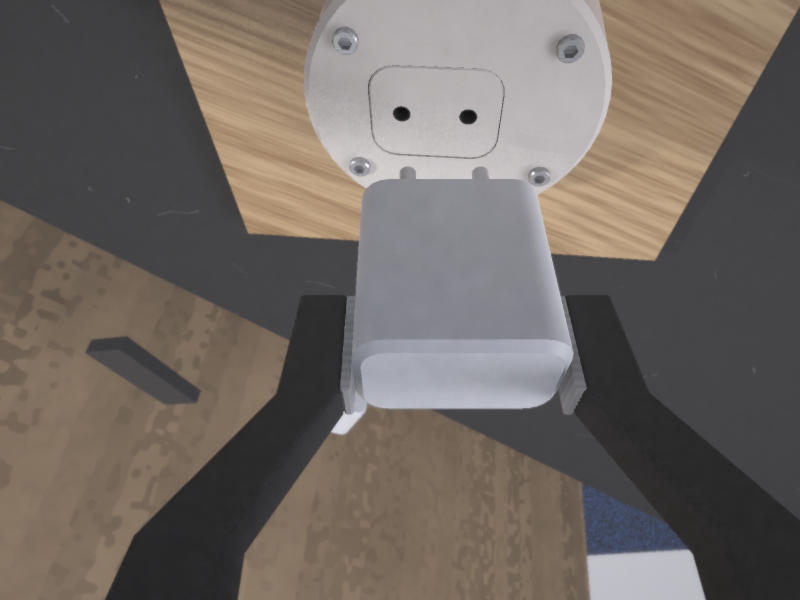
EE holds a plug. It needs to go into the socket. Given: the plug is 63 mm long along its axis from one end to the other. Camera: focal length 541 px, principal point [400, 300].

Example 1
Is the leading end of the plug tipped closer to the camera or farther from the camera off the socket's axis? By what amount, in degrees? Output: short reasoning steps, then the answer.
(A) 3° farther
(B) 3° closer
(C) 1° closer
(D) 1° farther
Leading end at [443, 171]
50 mm back along its center line: [455, 327]
If it were straight, that would be at [428, 333]
The difference has a component of 7.2 px closer to the camera
At about 2.52 px/mm, that's 7.2 / 2.52 = 2.9 mm
Its rear end leans asin(2.9 / 50) = 3° that way, so its leading end points farther from the camera
Answer: A
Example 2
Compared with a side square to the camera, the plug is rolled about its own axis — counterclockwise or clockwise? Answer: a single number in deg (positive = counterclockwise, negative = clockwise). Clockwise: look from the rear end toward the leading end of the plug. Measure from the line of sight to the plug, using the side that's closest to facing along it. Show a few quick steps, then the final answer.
Across its leading end, its midline runs from [399, 171] to [487, 171]
Square to the camera, that would run from [400, 176] to [488, 167]
So it's rolled about 7° clockwise
Answer: -7
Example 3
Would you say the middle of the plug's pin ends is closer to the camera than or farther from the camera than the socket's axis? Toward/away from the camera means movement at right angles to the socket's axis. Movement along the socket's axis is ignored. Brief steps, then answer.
Leading end at [443, 171], socket at [434, 115]
Gap along the axis ≈ 21.9 mm
Pushed straight in, it lands at [448, 119]
Its miss has a component of 2.9 px farther from the camera
Scale that way ≈ 2.97 px/mm
Offset = 2.9 / 2.97 = 1.0 mm
Answer: farther
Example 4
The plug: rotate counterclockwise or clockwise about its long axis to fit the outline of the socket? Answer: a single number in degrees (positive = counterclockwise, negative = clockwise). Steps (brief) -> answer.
Across its leading end, its midline runs from [399, 171] to [487, 171]
Matched to the socket, that would run from [399, 172] to [487, 171]
So it's rolled about 1° clockwise
Answer: 1
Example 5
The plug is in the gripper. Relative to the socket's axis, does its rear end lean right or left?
right
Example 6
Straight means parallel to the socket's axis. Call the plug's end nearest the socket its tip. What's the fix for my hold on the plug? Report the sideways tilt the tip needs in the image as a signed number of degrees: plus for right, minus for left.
6°
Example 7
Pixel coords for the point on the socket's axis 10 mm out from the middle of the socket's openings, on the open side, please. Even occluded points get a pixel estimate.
[432, 138]
